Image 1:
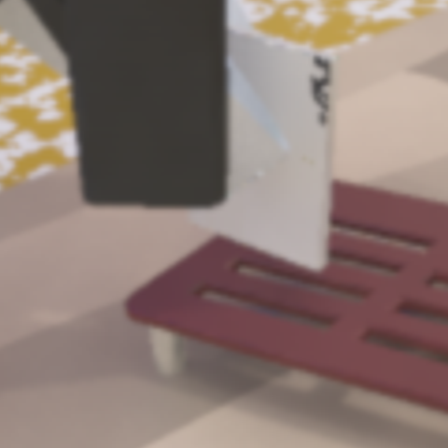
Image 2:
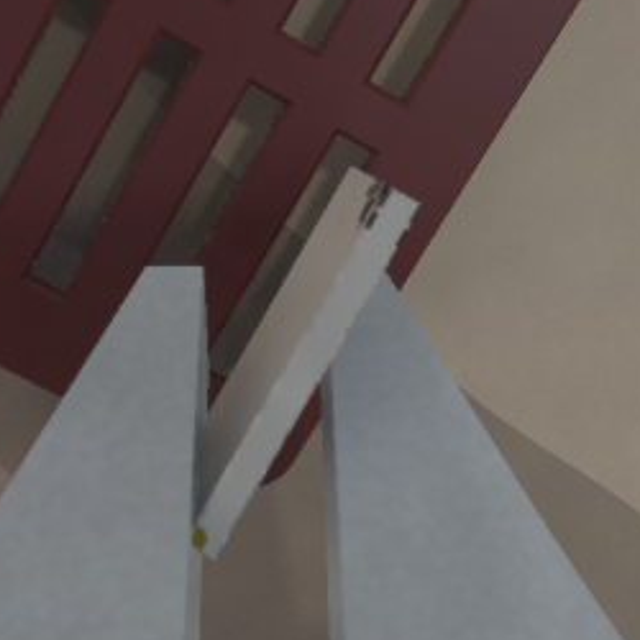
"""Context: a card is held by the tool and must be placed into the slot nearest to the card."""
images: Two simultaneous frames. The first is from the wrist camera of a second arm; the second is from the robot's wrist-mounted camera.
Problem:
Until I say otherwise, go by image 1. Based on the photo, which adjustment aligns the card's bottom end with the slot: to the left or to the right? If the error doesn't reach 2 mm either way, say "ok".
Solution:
ok
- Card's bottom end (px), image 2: x=289, y=297
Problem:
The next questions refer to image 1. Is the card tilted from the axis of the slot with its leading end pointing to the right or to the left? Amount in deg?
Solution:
9° left
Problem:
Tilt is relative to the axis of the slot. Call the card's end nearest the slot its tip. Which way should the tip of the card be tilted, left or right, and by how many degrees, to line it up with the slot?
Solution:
Right, 9 degrees
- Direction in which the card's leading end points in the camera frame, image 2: [0.01, -0.08, 1.00]
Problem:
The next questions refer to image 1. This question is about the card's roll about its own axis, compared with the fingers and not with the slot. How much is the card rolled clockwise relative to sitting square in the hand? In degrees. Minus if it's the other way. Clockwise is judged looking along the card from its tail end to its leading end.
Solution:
30
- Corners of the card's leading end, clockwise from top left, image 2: x=350, y=165, x=372, y=178, x=229, y=426, x=207, y=414
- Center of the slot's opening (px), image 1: x=263, y=304
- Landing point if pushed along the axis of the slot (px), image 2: x=284, y=264
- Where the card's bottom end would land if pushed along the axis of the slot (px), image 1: x=263, y=304
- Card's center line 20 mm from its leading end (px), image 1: x=260, y=117
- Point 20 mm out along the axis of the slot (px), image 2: x=294, y=334
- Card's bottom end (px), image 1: x=255, y=244
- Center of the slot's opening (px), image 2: x=284, y=264
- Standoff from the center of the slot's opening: 10.2 mm
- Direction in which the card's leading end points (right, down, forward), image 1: [-0.05, 0.86, 0.50]
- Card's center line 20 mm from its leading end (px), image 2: x=295, y=339
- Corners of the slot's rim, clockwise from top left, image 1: x=190, y=291, x=205, y=281, x=338, y=317, x=324, y=328
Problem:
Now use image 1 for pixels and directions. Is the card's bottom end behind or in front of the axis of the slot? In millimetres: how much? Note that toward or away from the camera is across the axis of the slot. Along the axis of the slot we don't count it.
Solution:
0.0 mm
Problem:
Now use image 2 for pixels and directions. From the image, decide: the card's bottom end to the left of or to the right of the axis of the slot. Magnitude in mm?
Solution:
0.0 mm
